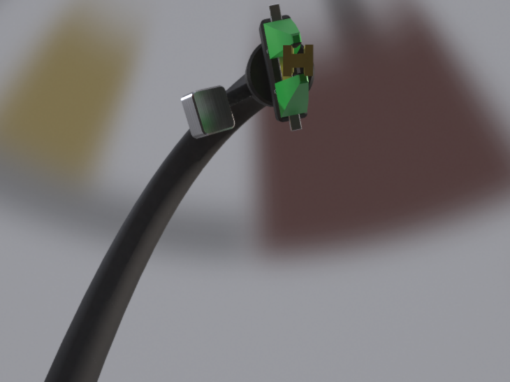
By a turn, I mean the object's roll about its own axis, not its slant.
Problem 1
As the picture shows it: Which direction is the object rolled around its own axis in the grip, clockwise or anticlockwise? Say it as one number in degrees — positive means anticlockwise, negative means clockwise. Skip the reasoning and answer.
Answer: -11
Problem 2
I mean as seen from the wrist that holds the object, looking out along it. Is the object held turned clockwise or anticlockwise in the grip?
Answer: Anticlockwise
